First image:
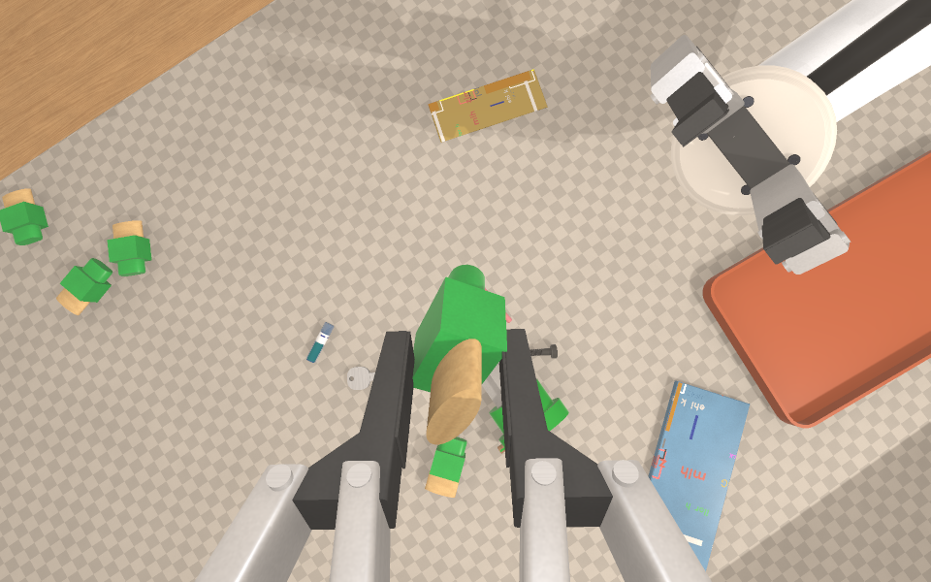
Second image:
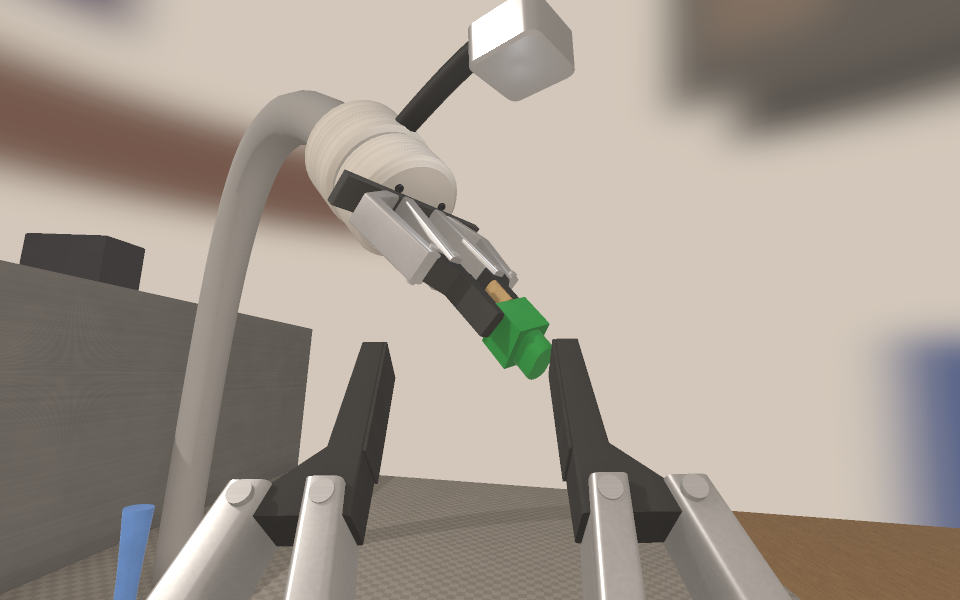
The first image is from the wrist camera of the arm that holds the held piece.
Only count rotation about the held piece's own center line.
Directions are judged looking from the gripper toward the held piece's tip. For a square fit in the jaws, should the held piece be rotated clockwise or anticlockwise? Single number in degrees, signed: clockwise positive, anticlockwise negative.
-25

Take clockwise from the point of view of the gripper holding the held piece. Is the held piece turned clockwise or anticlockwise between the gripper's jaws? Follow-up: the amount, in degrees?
Clockwise, 25 degrees

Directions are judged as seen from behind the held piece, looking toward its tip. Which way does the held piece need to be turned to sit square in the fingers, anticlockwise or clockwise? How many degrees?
Anticlockwise, 25 degrees

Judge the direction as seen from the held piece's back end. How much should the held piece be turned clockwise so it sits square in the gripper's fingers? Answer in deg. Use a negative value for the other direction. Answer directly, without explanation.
-25
